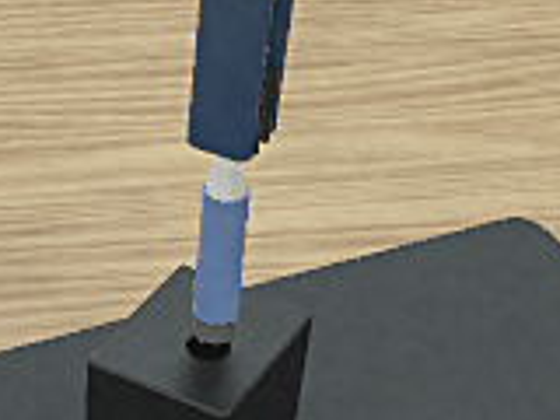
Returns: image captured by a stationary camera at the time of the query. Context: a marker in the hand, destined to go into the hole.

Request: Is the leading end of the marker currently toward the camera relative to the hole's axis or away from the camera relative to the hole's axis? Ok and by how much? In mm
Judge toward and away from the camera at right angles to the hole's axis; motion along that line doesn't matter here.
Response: Toward, 1 mm

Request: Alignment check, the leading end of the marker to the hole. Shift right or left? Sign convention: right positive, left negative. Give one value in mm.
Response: -1

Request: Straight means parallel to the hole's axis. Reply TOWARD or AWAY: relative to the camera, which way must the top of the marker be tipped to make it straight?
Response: TOWARD

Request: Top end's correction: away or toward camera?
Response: toward

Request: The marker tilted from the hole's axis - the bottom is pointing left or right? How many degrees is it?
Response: Right, 1 degree
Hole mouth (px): (208, 346)
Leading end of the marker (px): (213, 332)
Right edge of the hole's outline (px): (231, 348)
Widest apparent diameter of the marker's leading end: 40 px
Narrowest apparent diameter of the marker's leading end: 22 px
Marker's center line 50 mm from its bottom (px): (224, 214)
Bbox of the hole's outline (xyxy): [185, 332, 231, 360]
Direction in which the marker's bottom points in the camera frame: [0.00, 0.77, 0.64]
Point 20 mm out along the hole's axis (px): (213, 303)
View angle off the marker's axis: 56 degrees
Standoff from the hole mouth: 7 mm
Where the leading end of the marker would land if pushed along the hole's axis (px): (211, 348)
